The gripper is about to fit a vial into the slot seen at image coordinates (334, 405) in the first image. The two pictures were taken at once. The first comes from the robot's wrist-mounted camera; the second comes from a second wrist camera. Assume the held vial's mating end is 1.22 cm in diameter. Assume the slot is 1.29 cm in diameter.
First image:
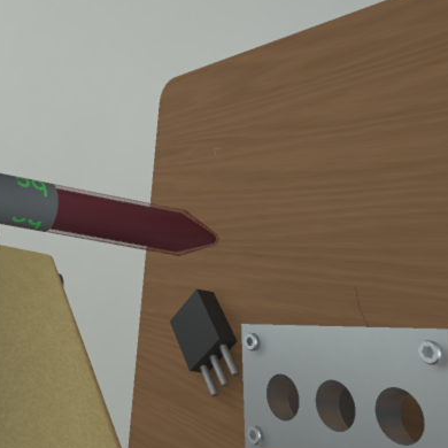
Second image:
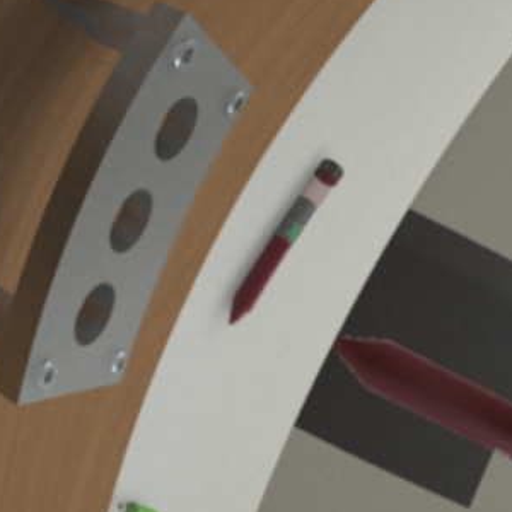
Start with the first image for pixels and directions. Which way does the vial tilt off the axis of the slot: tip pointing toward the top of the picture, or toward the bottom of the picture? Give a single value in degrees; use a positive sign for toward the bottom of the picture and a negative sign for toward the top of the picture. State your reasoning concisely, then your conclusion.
Tip at [215, 239]
50 mm back along its center line: [44, 206]
If it were straight, that would be at [43, 205]
The difference has a component of 1.4 px toward the bottom of the picture
At about 3.97 px/mm, that's 1.4 / 3.97 = 0.4 mm
Its back end leans asin(0.4 / 50) = 0° that way
Final answer: 0
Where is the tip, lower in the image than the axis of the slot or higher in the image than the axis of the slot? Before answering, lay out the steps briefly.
Tip at [215, 239], slot at [334, 405]
Gap along the axis ≈ 42.0 mm
Pushed straight in, it lands at [344, 264]
Its miss has a component of 142.2 px toward the top of the picture
Scale that way ≈ 3.78 px/mm
Offset = 142.2 / 3.78 = 37.6 mm
Final answer: higher
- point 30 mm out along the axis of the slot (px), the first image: [239, 391]
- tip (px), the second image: [336, 342]
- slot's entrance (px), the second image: [131, 221]
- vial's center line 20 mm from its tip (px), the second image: [411, 381]
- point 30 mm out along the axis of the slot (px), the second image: [254, 285]
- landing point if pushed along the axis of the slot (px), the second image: [193, 269]
